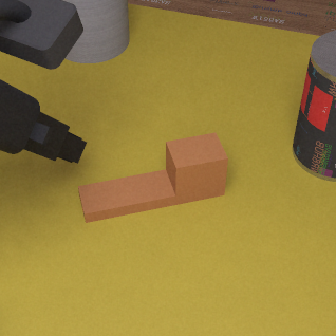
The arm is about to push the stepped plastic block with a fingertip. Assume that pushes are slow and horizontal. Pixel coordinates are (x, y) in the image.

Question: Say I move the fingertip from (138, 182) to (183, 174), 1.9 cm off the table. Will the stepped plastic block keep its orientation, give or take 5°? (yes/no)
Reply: yes

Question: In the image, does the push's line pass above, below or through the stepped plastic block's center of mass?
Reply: Through it

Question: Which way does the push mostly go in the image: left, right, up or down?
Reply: right
